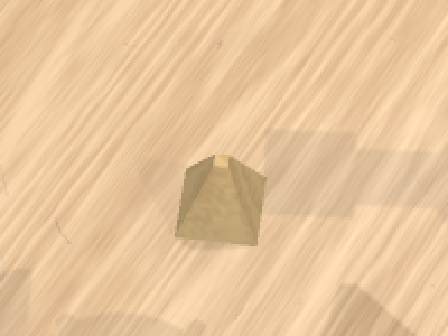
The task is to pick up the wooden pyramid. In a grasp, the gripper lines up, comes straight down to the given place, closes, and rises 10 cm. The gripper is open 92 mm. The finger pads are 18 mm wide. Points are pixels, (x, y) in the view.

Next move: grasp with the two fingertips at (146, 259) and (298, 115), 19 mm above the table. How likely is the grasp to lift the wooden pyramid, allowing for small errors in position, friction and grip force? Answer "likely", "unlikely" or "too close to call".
too close to call
